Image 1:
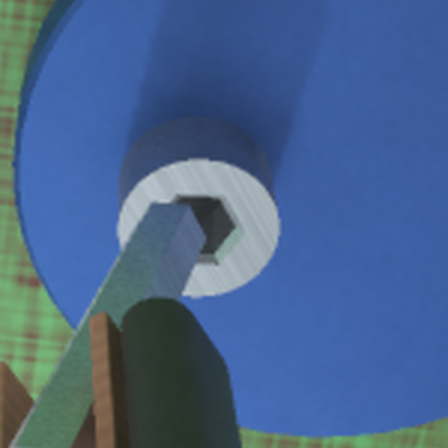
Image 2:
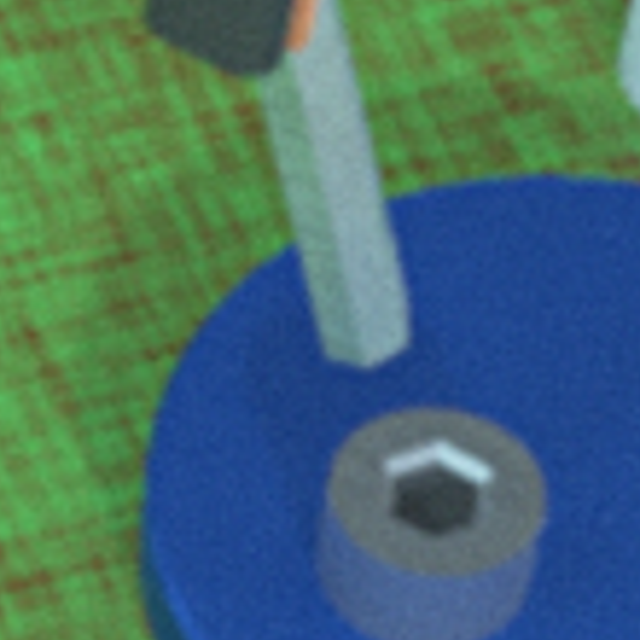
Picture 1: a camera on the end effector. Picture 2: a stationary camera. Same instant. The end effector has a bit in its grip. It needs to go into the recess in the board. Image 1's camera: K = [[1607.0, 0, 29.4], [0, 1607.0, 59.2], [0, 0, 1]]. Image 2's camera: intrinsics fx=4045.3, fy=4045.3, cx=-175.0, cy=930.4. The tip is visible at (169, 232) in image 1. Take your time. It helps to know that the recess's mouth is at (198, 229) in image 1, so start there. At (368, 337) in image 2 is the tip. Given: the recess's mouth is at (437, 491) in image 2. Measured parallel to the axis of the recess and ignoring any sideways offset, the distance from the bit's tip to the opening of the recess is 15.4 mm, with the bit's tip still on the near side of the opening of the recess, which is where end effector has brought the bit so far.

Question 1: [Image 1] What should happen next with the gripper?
Tilt the bit's tail end 10 degrees to the right and 13 degrees further from the camera, pivoting on its tip. Turn it 2 degrees clockwise, as seen from its tail end. Shift the bit 3.6 mm to the right and 9.5 mm further from the camera. Then slide it straight in.
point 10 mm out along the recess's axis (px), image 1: (202, 272)
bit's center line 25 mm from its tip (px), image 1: (130, 311)
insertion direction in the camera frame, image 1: [0.05, -0.44, 0.90]
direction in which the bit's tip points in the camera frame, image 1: [0.25, -0.23, 0.94]
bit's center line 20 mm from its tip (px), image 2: (331, 181)
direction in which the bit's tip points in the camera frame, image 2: [0.27, 0.61, 0.75]
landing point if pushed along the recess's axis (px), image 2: (351, 441)
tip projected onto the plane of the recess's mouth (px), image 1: (166, 169)
